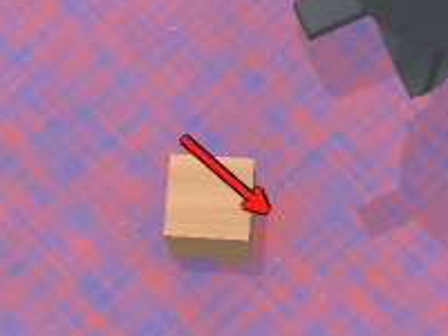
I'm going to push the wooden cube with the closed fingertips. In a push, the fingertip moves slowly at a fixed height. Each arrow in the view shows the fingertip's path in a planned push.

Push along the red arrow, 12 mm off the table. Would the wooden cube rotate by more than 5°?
Yes
